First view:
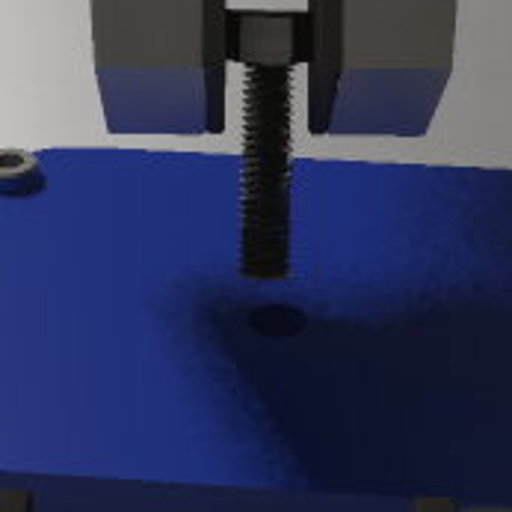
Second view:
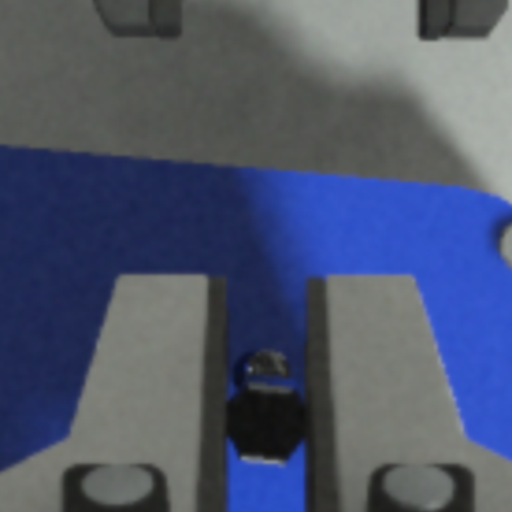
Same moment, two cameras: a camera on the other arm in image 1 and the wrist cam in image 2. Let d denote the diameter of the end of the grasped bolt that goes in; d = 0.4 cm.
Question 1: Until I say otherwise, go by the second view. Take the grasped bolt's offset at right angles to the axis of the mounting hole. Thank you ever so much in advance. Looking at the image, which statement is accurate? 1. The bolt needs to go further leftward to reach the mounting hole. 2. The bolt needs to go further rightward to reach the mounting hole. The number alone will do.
1
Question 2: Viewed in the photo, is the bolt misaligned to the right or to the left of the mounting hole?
Right
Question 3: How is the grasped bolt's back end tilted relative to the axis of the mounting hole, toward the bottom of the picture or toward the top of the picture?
Down
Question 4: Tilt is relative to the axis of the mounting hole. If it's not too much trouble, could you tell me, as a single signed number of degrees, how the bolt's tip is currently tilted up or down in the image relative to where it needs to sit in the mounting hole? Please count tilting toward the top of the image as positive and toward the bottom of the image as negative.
+24°
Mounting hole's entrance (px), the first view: [277, 320]
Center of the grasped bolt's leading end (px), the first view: [264, 276]
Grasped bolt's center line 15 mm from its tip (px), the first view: [268, 70]
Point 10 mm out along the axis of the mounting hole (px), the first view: [280, 204]
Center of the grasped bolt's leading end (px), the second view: [267, 371]
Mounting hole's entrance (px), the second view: [256, 374]
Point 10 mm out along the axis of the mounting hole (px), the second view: [256, 350]
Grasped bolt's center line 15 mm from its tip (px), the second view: [266, 412]
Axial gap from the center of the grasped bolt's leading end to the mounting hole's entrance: 3.5 mm
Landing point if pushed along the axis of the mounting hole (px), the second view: [267, 379]
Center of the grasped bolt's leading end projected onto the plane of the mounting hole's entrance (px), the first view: [263, 316]
